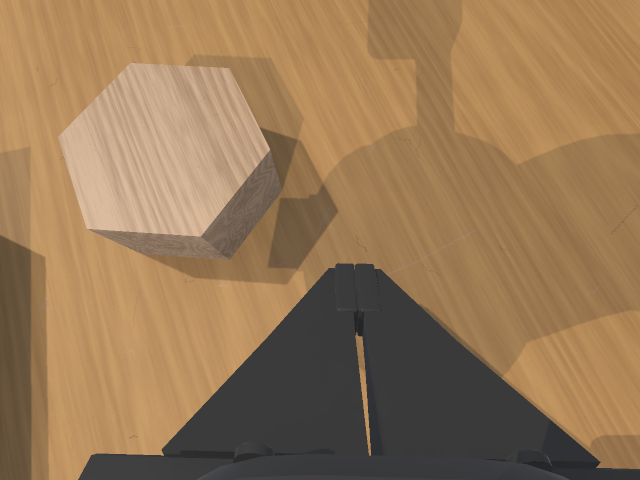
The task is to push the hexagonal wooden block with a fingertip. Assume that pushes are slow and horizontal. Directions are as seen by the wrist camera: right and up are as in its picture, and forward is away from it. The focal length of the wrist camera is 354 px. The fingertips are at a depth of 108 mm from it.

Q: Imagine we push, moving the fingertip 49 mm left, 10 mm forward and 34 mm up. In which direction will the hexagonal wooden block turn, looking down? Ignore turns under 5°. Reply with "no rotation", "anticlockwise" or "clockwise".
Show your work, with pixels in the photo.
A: The push goes from (353, 275) to (202, 170).
In the photo, it goes mostly left.
The center of mass is at (182, 166). Projected to the push's height, it's at (170, 152).
The push's line passes through the center of mass.
Pushing left, through the center of mass, slides it with almost no turn.
Answer: no rotation

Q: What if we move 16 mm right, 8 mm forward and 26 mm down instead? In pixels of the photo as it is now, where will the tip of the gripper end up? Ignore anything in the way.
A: (400, 353)
